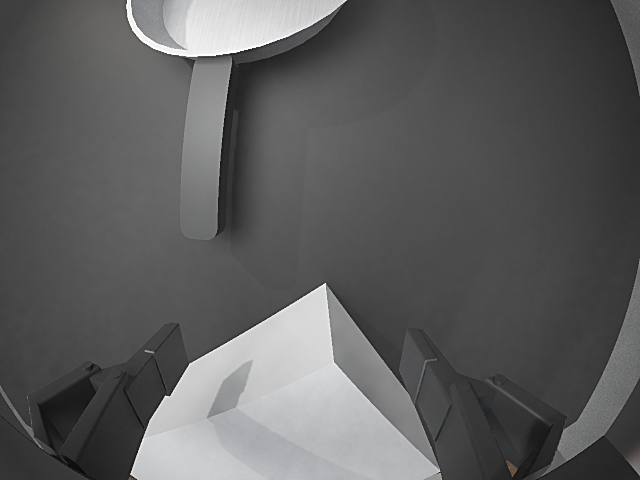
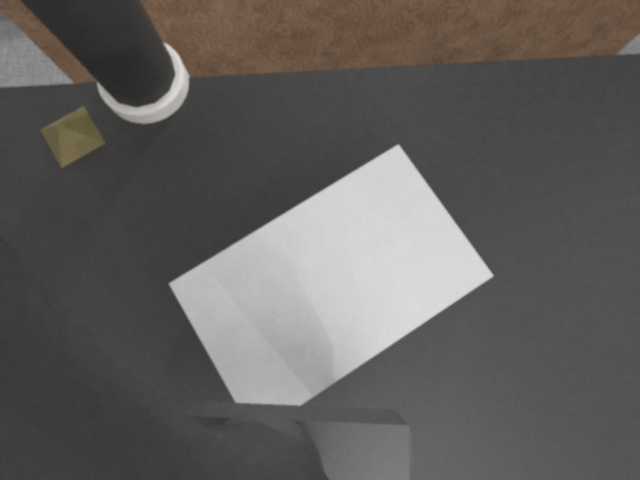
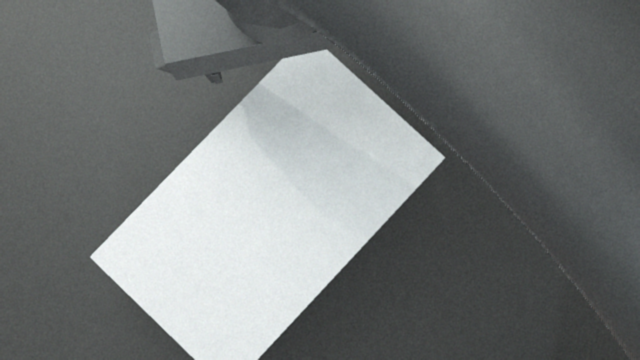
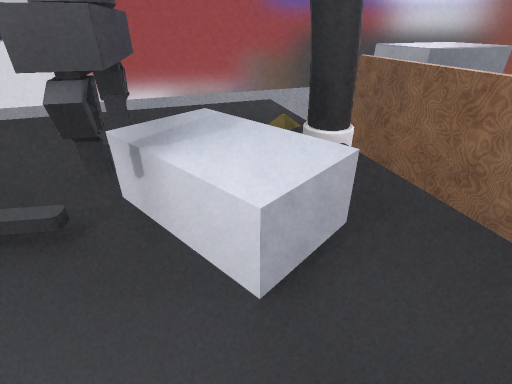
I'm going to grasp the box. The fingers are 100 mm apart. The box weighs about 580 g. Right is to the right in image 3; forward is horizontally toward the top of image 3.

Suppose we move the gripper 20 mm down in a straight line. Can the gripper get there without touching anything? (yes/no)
yes
